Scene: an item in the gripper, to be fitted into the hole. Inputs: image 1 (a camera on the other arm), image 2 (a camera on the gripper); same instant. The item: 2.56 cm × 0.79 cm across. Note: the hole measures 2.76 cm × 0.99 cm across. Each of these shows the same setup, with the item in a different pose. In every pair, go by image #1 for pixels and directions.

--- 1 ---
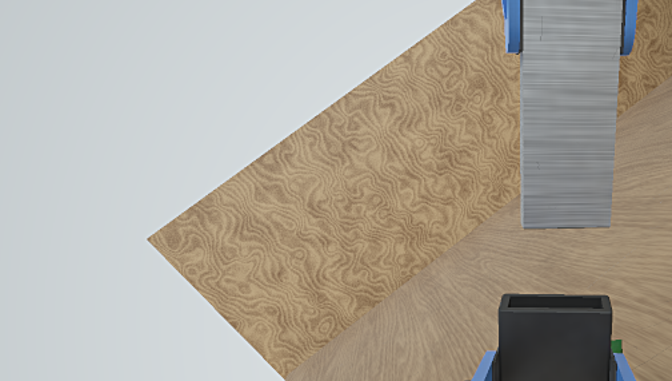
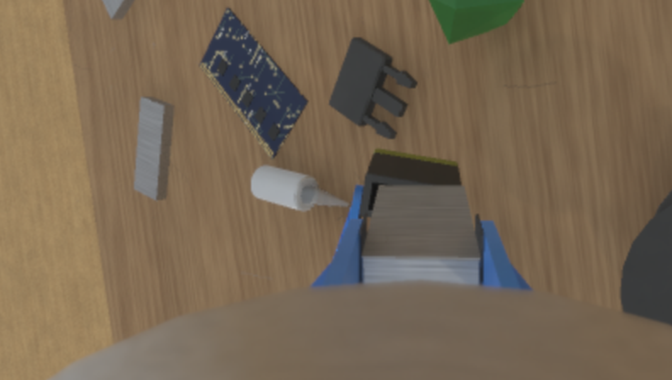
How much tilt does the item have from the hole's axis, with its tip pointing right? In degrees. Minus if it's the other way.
0

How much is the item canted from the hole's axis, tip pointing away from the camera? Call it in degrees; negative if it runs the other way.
0

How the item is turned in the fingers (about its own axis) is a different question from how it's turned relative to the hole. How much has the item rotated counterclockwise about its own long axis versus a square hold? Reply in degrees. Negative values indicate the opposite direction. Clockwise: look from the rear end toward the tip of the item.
0

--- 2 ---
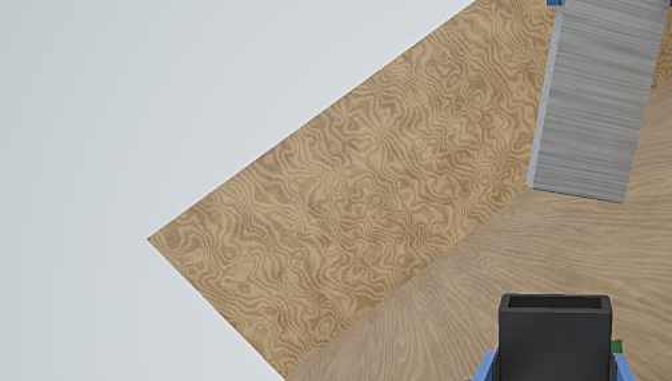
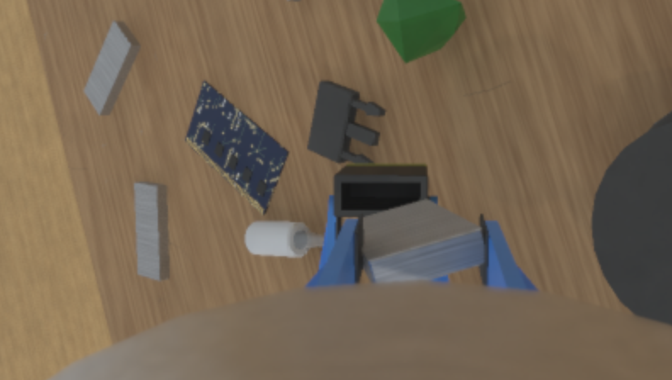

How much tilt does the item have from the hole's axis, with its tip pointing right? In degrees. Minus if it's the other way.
-10

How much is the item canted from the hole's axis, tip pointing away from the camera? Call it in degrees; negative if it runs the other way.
-3

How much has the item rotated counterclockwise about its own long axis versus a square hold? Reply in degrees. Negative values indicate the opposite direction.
+15

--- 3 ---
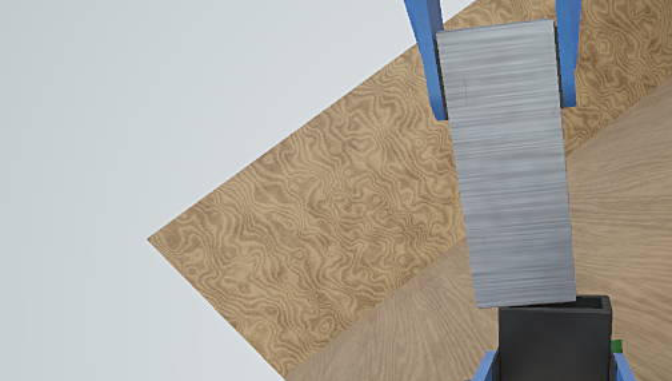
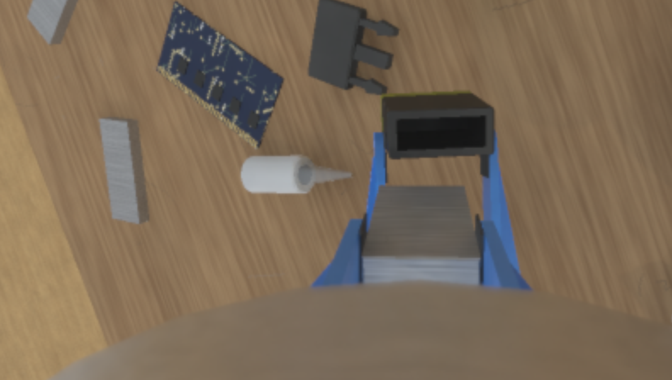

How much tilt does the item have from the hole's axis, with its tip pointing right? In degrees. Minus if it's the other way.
+6

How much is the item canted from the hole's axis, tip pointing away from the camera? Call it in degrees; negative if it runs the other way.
-1

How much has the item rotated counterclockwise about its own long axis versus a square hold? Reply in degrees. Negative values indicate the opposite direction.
0
